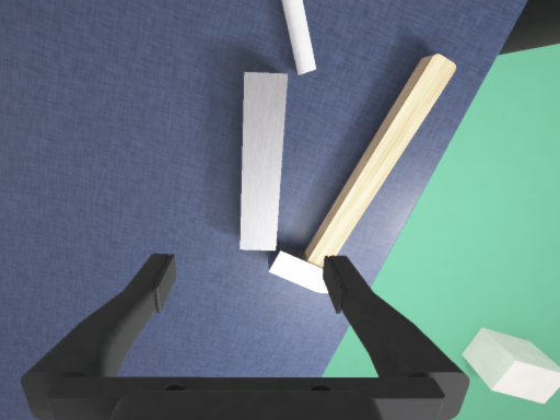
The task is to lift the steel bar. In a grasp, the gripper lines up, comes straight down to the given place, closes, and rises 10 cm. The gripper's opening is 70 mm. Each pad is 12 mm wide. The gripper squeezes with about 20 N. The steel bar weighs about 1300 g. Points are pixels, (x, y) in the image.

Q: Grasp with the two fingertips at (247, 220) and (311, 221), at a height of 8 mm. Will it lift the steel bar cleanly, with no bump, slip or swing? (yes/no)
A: no
